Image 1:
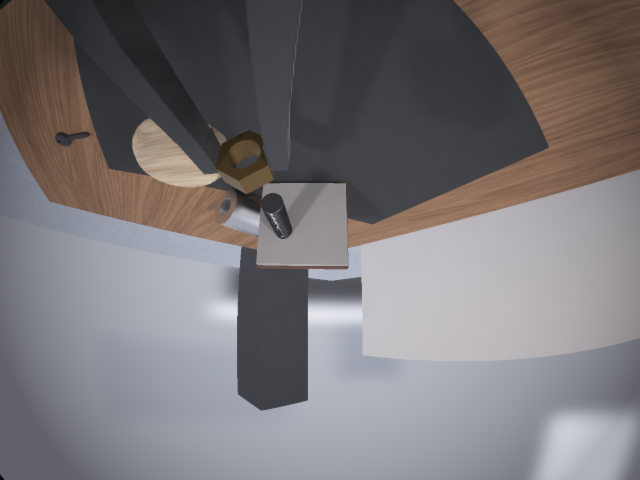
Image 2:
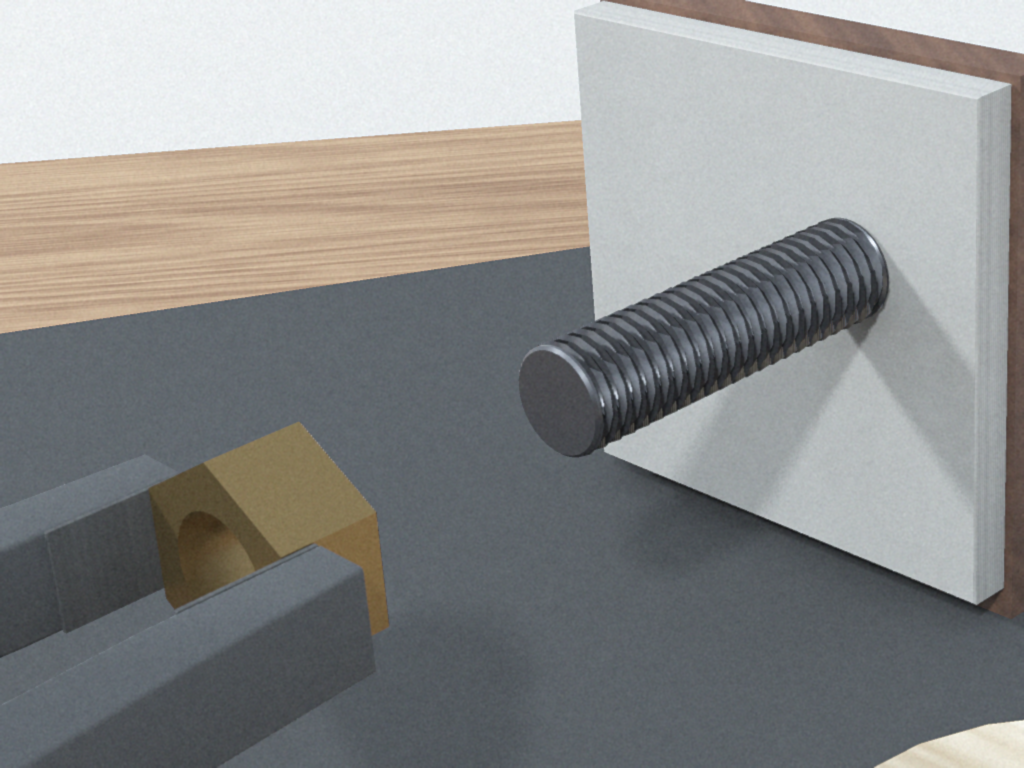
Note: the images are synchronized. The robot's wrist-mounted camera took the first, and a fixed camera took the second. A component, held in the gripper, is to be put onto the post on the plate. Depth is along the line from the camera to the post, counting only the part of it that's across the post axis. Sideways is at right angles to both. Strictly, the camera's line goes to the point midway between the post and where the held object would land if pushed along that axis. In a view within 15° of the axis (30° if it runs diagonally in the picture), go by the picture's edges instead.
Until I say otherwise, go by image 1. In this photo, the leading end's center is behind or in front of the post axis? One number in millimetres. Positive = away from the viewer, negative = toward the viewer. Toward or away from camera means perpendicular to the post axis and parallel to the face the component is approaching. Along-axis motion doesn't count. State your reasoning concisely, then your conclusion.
Image 1: leading end at [250, 168], post at [271, 202]
Image 2: leading end at [315, 534], post at [556, 403]
Let g be the gap along the axis, d the offset away from image 1's camera, and s the offset to the right in image 1
s ≈ -3.1 mm
In image 1 it looks 20.7 mm out along the axis: 0.46 g + 0.89 d + 0.02 s = 20.7
In image 2 it looks 32.0 mm out along the axis: 0.81 g + 0.05 d + 0.59 s = 32.0
Solving: g = 41.7 mm, d = 1.8 mm
Final answer: 1.8
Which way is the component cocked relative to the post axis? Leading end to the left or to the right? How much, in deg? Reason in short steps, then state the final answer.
Leading end at [250, 168]
10 mm back along its center line: [245, 157]
If it were straight, that would be at [245, 157]
The difference has a component of 0.3 px to the left
At about 2.09 px/mm, that's 0.3 / 2.09 = 0.1 mm
Its tail end leans asin(0.1 / 10) = 1° that way, so its leading end points to the right
Final answer: right, 1 degree
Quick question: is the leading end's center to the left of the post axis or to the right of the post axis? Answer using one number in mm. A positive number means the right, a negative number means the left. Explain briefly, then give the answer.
Leading end at [250, 168], post at [271, 202]
Gap along the axis ≈ 42.0 mm
Pushed straight on, it lands at [266, 202]
Its miss has a component of 4.7 px to the left
Scale that way ≈ 1.51 px/mm
Offset = 4.7 / 1.51 = 3.1 mm
Final answer: -3.1
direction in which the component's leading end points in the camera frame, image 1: [-0.01, 0.28, 0.96]
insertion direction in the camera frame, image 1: [-0.02, 0.28, 0.96]
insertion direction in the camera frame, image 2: [0.74, -0.33, 0.58]
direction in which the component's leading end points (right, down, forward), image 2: [0.74, -0.33, 0.59]
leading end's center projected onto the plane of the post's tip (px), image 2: [575, 412]
